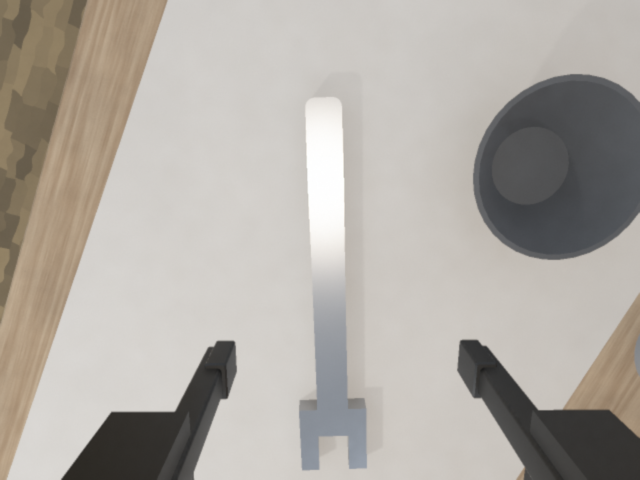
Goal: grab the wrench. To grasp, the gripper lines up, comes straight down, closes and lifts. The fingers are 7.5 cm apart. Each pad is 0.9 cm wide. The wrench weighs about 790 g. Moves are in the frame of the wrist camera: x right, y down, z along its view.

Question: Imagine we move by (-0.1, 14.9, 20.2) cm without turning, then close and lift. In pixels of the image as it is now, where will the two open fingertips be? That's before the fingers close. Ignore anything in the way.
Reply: (283, 473) and (376, 473)

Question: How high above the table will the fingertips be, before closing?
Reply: 0.7 cm

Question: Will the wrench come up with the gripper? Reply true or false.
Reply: false
